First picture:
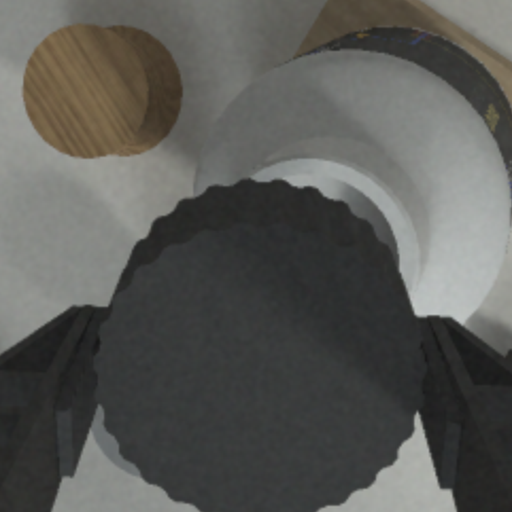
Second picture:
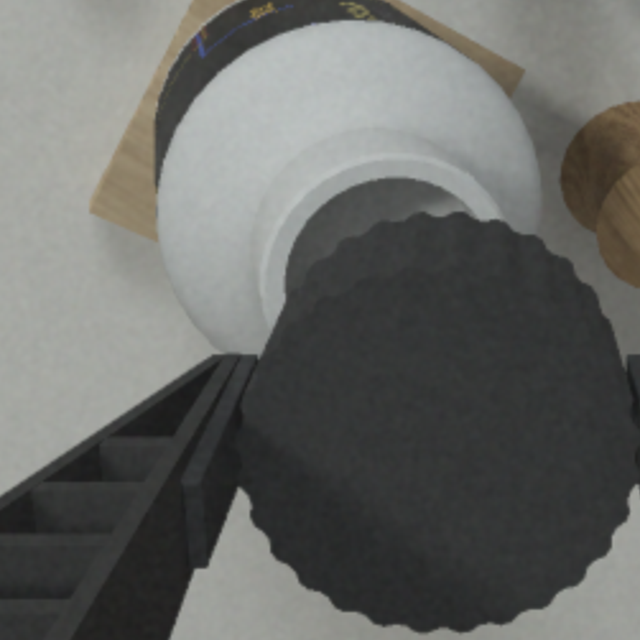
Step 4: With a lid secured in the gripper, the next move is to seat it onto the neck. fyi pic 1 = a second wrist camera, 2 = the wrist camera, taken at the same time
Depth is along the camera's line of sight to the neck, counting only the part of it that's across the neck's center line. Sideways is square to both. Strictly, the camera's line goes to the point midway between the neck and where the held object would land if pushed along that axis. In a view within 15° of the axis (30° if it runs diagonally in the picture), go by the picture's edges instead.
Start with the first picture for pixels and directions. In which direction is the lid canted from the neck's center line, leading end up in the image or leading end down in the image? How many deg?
Up, 2 deg
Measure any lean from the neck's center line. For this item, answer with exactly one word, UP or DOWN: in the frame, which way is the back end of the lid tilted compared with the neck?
DOWN
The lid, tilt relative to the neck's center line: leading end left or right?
Left
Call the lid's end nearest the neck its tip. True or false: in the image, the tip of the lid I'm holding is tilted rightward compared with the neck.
False
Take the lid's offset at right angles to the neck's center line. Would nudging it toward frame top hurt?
Yes
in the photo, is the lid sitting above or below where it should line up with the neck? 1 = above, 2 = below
1
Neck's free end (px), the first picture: (311, 261)
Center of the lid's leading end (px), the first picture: (261, 320)
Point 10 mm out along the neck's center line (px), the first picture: (299, 276)
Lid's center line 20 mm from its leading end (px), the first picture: (259, 371)
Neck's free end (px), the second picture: (391, 280)
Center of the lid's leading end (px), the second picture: (443, 381)
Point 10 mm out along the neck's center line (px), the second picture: (403, 301)
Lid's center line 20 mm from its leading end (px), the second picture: (439, 445)
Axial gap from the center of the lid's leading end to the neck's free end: 38.3 mm
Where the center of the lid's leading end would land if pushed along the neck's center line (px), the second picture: (392, 287)
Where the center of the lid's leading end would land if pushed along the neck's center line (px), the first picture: (311, 255)
